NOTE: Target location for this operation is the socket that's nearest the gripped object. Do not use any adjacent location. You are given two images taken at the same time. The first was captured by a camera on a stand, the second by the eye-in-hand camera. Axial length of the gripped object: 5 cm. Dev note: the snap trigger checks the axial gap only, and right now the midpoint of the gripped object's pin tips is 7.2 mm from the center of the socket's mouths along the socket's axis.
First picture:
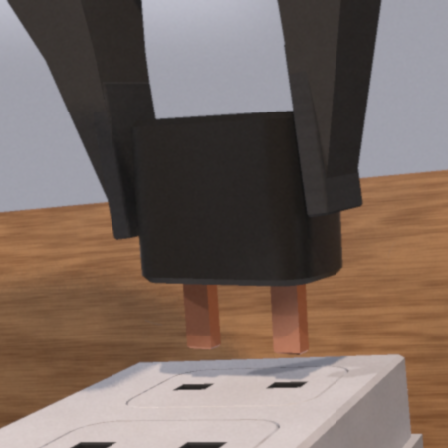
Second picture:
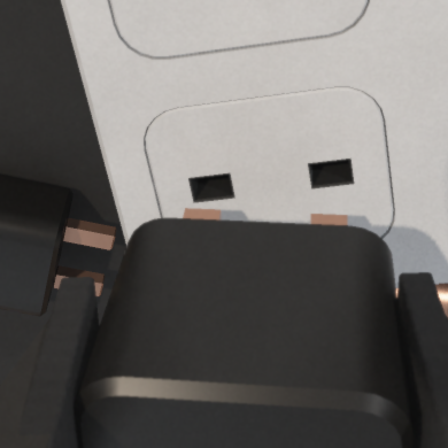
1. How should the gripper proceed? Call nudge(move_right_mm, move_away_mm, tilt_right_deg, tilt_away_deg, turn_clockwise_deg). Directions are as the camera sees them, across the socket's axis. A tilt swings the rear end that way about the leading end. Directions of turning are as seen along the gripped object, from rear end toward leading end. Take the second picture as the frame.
nudge(0.9, -3.2, 3, -1, -9)
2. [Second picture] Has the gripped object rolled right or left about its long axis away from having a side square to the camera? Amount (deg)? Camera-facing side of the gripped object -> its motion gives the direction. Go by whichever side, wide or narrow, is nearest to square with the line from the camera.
5.1° left
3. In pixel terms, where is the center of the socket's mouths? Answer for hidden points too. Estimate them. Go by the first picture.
(239, 386)
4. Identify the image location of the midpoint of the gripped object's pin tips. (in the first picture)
(246, 350)
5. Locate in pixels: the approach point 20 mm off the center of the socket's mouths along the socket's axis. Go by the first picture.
(228, 295)
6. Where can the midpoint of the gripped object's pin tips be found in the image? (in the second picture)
(265, 219)
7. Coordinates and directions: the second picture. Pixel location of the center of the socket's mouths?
(271, 181)
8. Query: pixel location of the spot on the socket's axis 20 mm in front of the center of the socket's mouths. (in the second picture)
(270, 250)
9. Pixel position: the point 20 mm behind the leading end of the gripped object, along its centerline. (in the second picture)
(257, 298)
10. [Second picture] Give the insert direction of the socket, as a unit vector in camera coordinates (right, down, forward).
[0.04, -0.40, 0.92]
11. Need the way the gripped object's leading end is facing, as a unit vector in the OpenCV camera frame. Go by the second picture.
[0.09, -0.41, 0.91]
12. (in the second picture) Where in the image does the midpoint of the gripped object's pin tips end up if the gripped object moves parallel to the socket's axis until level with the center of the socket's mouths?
(266, 195)
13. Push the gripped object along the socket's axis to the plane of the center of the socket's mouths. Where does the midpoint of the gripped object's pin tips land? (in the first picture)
(250, 382)
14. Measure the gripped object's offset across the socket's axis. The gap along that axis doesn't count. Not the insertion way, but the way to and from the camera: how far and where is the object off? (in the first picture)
2.2 mm too far from the camera
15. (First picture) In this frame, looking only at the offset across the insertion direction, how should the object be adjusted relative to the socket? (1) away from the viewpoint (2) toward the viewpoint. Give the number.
2
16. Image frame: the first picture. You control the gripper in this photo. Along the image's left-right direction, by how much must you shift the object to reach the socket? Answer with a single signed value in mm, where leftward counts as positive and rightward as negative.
+2.4 mm
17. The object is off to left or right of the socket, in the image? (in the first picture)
Right
